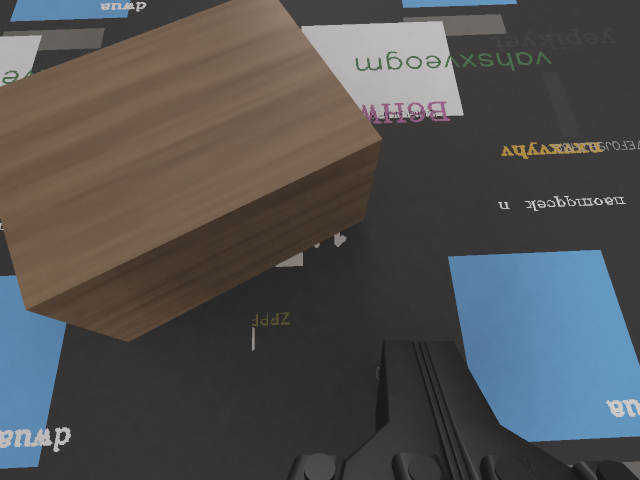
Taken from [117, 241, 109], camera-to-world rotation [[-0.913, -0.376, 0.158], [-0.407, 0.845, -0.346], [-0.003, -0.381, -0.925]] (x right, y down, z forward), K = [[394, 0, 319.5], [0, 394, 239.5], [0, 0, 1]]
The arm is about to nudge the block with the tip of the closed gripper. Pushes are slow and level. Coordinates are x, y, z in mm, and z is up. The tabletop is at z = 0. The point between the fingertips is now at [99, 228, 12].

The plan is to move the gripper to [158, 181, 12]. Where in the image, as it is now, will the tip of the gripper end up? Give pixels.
[276, 142]

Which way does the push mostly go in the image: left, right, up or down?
up

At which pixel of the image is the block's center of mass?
[196, 168]

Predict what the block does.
It slides, and turns counterclockwise by about 25° (seen from above).
